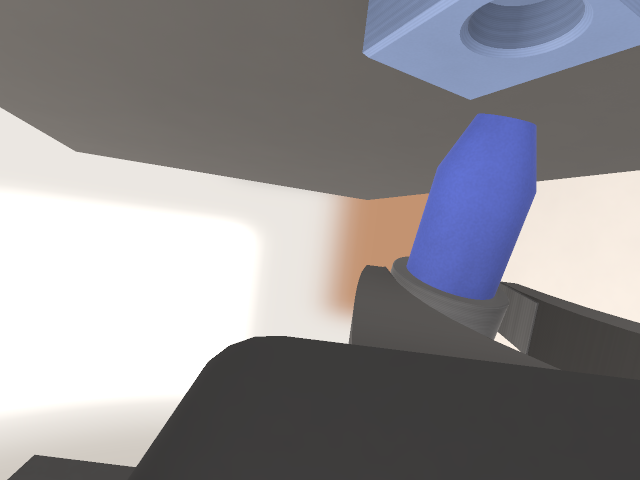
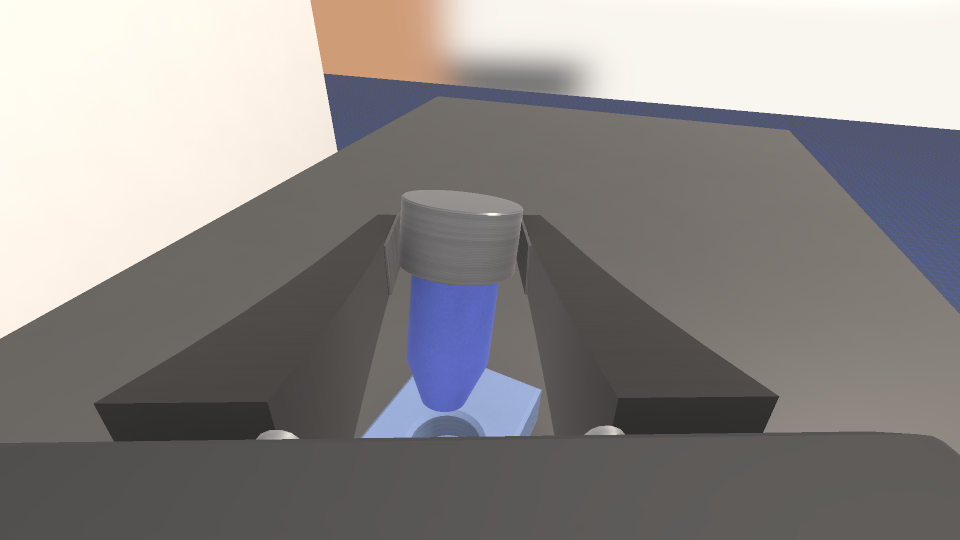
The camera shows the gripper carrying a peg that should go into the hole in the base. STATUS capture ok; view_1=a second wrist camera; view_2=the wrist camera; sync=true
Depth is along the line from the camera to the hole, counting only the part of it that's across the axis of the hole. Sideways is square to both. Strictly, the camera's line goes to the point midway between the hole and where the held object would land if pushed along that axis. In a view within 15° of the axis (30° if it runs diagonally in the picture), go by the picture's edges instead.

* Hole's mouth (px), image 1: (521, 29)
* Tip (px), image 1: (505, 120)
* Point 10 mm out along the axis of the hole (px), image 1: (516, 64)
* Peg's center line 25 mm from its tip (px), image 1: (476, 203)
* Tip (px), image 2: (443, 397)
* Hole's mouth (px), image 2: (444, 443)
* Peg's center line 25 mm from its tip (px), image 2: (449, 336)
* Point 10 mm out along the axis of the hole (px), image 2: (444, 428)
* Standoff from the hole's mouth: 25 mm
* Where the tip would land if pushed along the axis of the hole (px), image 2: (445, 439)
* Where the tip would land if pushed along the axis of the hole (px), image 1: (517, 33)
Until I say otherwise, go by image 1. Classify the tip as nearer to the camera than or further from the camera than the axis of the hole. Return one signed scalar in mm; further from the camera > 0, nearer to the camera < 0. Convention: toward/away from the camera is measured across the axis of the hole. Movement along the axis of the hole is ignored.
2
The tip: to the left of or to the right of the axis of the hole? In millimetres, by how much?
1 mm left
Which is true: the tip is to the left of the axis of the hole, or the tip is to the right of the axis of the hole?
Left
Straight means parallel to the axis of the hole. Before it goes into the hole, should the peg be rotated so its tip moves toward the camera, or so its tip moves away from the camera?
It should be rotated so its tip moves away from the camera.
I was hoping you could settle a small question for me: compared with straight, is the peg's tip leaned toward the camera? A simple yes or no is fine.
Yes
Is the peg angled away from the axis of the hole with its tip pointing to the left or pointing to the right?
Right
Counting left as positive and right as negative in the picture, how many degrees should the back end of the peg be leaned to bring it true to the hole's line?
-12.1°
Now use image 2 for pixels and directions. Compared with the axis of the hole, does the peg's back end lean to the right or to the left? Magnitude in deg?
7.3° right
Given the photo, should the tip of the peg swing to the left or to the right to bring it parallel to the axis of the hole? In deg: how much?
7.3° right
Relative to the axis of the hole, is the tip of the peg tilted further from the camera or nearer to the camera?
Nearer
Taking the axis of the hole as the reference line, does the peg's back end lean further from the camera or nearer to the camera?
Further
